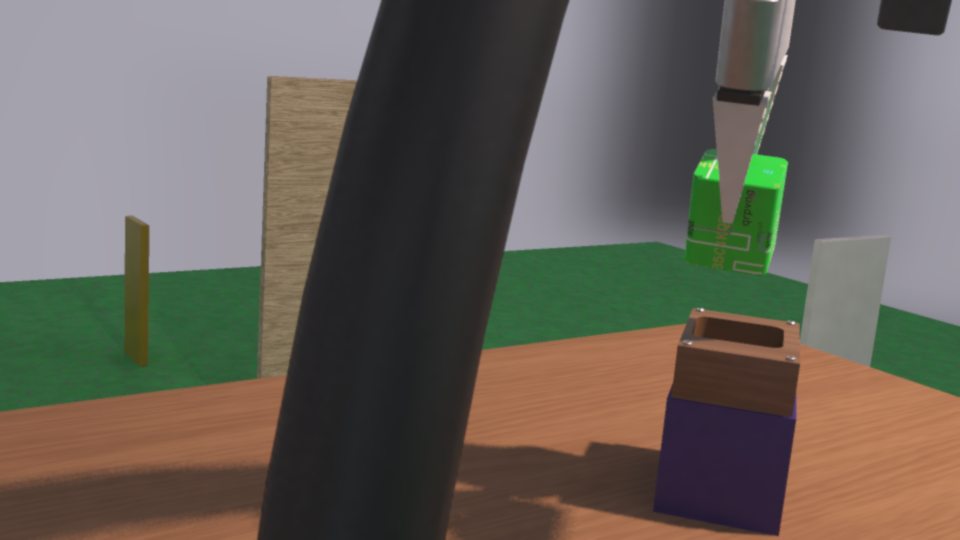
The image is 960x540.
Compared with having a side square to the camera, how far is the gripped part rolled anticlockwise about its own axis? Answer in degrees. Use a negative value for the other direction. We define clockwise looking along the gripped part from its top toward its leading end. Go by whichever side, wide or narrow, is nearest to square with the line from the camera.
-6
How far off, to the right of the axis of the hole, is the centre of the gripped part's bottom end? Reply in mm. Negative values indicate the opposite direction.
-12
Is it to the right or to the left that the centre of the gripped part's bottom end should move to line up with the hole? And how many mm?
12 mm right
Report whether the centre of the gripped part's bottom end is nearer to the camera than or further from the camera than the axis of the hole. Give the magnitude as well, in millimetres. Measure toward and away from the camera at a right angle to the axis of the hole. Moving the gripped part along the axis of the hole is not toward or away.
Can't tell exactly from this view: somewhere between 4 mm nearer and 8 mm further. I'd look again from closer, or from another side.
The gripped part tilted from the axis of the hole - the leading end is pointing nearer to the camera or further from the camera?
Further
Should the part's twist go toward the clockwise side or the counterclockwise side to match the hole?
counterclockwise
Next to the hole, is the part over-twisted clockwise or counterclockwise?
clockwise
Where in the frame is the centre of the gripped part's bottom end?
[730, 253]
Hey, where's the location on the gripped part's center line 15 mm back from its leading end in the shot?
[732, 232]
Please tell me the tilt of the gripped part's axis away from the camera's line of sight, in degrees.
64
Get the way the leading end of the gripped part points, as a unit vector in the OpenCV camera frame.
[-0.01, 0.88, 0.47]
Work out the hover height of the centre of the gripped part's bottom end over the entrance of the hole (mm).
51
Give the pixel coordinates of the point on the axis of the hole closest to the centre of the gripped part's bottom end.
[748, 255]
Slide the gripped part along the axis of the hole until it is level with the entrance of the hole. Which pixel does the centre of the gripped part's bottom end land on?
[720, 329]
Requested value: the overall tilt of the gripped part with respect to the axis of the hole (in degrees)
16
